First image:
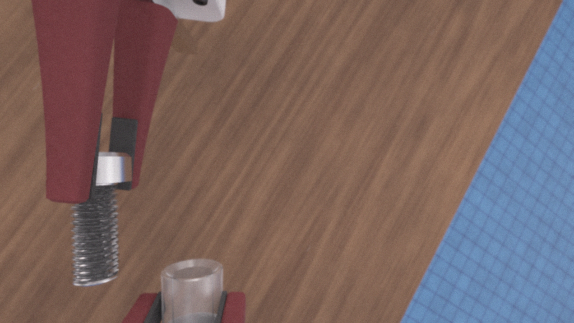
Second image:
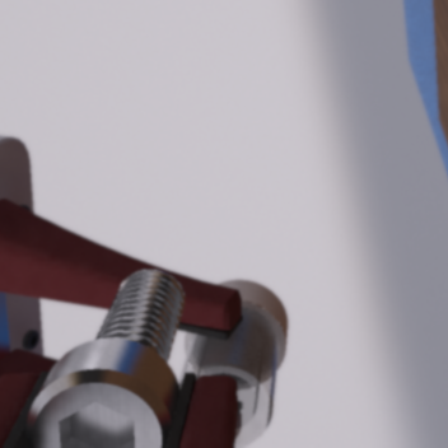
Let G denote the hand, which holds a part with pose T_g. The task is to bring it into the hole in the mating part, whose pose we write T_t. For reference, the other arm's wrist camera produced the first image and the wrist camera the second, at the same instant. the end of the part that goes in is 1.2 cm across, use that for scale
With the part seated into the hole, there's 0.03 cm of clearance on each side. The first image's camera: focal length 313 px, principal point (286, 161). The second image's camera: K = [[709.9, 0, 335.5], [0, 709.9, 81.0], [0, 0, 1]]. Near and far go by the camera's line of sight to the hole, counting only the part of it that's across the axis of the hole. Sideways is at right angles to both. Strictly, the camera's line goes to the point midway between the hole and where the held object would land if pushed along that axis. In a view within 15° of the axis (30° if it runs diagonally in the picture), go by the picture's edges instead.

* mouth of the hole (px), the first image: (192, 268)
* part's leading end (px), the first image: (96, 278)
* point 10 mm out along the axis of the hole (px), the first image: (192, 237)
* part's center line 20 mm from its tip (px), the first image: (95, 207)
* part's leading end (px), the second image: (151, 298)
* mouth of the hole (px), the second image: (222, 408)
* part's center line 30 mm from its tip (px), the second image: (107, 412)
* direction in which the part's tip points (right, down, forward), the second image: [-0.06, -0.21, 0.98]
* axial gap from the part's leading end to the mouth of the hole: 1.9 mm
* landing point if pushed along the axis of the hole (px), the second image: (154, 293)
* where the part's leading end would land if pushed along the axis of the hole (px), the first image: (96, 285)
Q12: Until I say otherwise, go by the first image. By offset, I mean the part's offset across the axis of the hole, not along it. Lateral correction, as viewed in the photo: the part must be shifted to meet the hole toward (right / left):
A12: Right
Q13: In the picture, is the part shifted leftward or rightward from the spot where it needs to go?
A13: It's shifted leftward.
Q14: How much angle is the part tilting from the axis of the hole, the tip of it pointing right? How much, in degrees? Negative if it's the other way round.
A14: 0
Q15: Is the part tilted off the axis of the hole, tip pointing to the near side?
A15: yes
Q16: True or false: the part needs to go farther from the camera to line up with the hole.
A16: True
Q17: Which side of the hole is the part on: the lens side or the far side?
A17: the lens side
